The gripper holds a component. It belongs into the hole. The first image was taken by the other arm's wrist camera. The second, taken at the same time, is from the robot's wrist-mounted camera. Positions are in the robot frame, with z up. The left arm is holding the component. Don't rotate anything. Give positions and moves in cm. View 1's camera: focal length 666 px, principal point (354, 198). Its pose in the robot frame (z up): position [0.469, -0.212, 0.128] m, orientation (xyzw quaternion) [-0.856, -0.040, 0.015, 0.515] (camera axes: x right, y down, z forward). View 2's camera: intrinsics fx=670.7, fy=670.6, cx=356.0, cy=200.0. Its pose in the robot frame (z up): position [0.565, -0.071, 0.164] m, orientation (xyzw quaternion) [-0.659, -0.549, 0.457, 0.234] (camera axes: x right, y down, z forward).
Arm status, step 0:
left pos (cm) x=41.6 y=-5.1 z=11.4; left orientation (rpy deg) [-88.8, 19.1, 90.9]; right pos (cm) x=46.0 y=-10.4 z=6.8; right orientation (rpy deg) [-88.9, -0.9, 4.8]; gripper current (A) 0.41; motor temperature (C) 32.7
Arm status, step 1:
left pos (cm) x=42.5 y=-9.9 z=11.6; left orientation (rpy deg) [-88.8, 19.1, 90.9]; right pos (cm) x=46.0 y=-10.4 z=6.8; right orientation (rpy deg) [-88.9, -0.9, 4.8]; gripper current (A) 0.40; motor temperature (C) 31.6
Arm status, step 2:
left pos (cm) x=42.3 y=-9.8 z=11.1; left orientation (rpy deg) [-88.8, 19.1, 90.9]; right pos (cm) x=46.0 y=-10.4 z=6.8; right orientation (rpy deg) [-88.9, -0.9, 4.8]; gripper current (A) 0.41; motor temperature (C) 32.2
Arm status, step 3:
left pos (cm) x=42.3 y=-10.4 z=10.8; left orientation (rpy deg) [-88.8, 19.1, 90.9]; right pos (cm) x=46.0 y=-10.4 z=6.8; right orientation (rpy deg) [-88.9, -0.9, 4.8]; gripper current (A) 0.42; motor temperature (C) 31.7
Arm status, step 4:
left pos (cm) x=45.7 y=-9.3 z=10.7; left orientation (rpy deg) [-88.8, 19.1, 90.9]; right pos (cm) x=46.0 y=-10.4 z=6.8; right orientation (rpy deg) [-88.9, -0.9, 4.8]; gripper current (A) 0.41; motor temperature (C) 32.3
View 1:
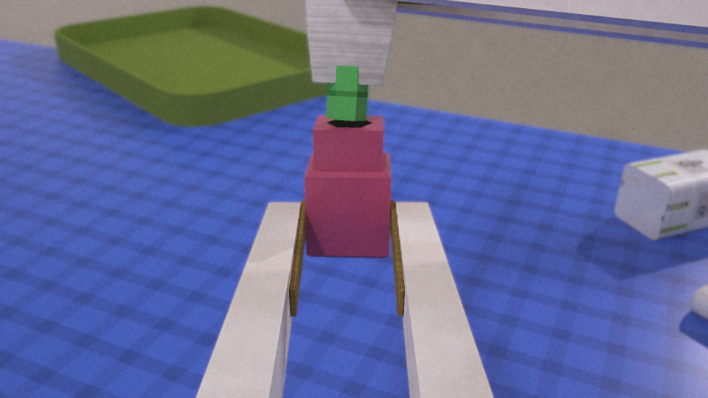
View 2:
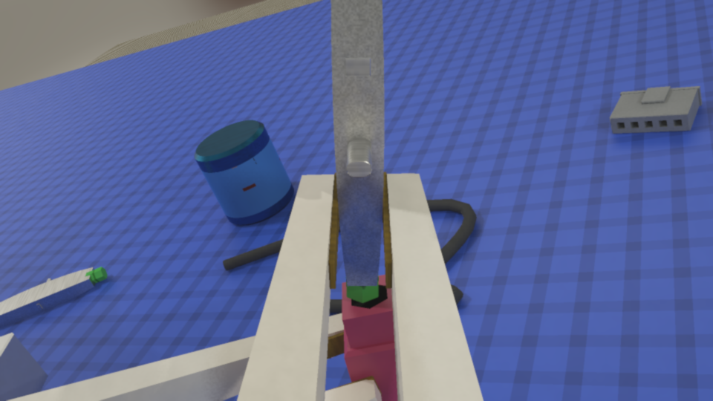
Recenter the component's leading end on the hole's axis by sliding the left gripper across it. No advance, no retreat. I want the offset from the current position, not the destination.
x=0.1 y=0.1 z=0.0

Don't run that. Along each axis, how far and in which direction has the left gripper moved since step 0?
x=4.1 y=-4.2 z=-0.7
